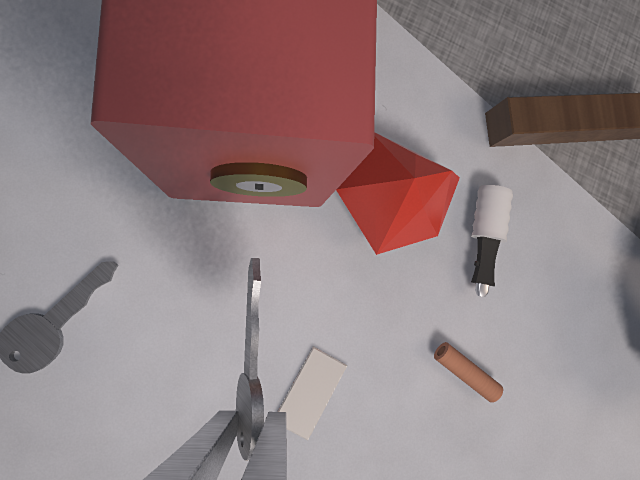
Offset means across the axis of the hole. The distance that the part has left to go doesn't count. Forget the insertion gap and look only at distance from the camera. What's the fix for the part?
Move it away from the camera.
